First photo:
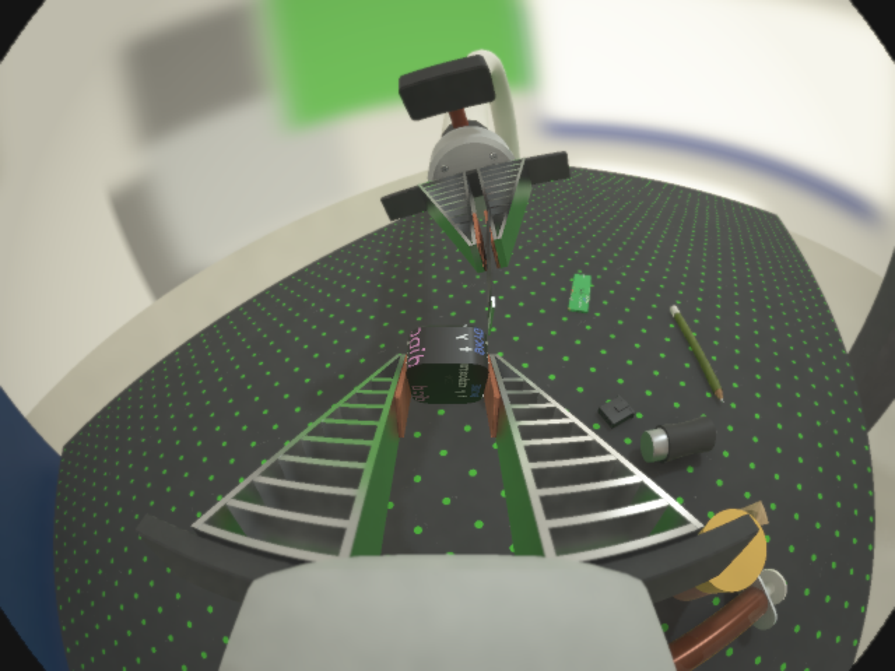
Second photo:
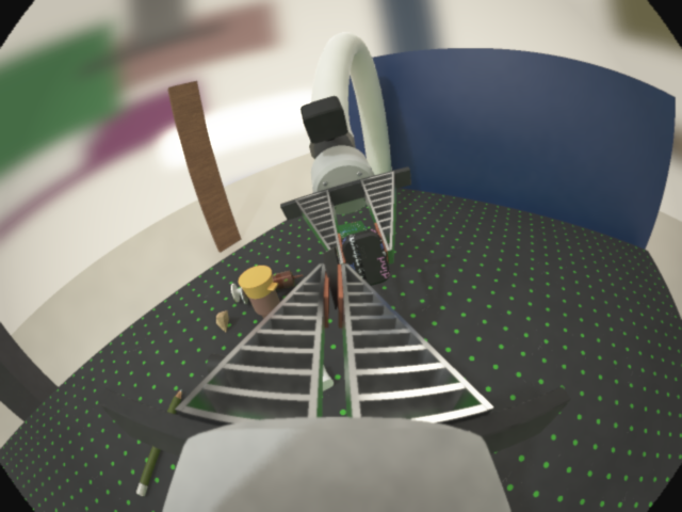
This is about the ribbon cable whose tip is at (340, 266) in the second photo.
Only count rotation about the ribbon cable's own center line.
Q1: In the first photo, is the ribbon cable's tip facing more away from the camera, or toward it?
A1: toward

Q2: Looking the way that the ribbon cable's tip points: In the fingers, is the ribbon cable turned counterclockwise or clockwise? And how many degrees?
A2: counterclockwise, 13°

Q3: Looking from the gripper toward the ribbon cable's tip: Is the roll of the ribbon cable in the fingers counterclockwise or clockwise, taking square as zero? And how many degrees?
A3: counterclockwise, 13°
